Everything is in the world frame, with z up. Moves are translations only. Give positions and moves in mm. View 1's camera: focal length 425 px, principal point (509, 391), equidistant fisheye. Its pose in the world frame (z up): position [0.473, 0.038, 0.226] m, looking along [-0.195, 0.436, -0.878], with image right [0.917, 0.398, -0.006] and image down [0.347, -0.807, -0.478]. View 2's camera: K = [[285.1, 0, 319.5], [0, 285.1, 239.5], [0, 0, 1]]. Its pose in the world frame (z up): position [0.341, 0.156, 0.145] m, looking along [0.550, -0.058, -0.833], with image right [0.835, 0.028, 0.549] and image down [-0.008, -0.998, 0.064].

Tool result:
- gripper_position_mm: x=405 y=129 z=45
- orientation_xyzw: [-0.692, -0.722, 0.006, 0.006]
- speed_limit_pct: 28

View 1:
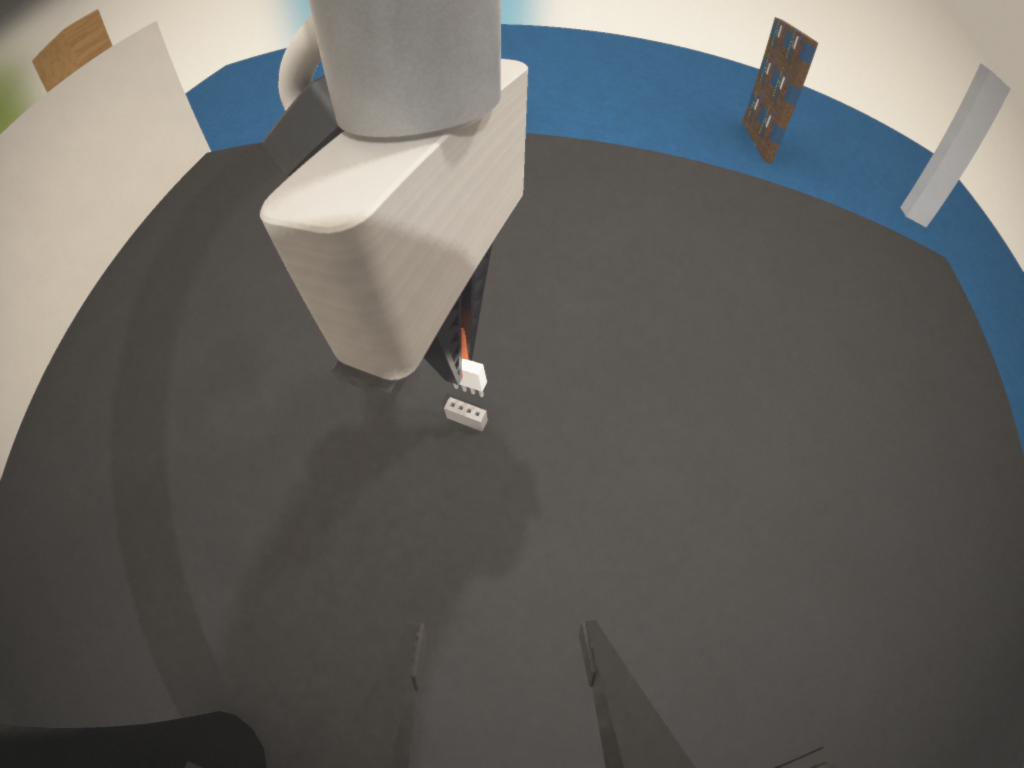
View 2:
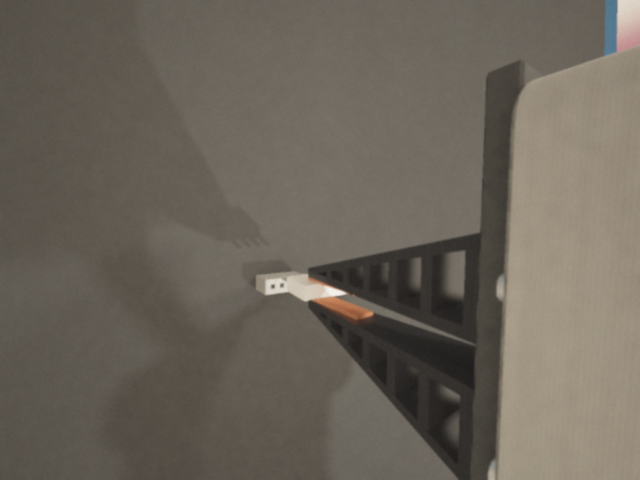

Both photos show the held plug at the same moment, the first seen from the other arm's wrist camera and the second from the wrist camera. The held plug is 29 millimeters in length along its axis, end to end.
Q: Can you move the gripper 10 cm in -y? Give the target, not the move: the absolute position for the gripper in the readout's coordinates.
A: x=405 y=29 z=45
